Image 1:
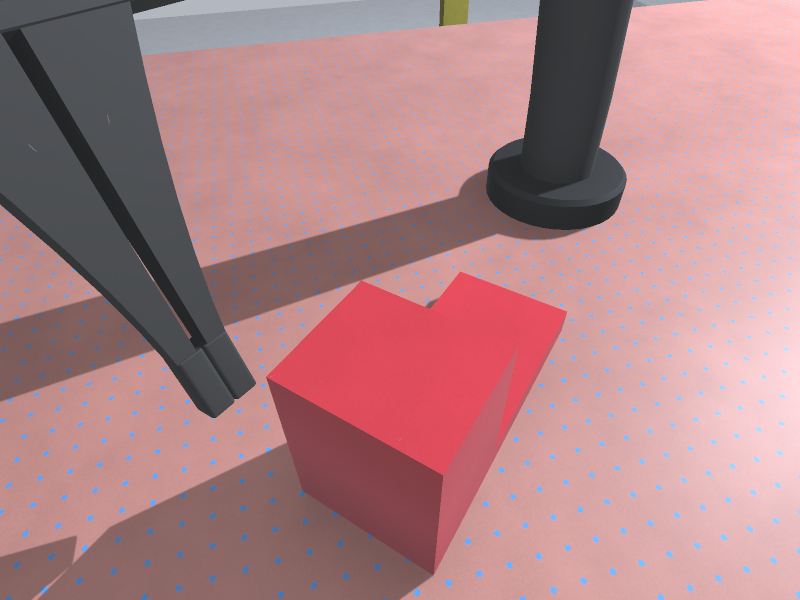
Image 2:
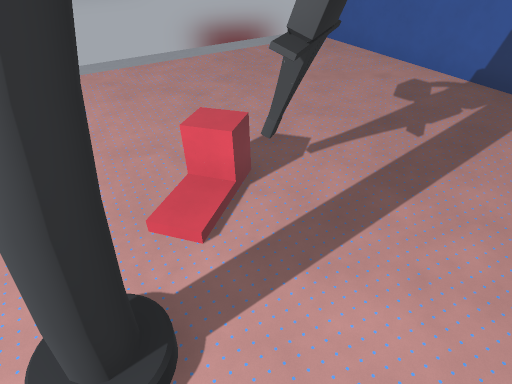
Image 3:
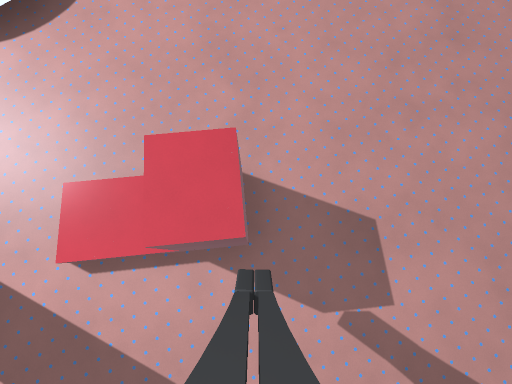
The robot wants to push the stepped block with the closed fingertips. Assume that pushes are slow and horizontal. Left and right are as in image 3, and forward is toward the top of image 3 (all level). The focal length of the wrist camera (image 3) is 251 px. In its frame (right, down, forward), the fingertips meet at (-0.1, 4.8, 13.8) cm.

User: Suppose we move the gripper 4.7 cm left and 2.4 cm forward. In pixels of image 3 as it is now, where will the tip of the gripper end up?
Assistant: (172, 234)

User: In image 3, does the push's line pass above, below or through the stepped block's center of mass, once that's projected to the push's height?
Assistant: Below it

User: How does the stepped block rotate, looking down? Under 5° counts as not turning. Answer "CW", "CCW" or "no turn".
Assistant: CW

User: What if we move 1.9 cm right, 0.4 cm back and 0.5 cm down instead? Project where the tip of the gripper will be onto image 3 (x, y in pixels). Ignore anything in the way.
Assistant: (288, 286)
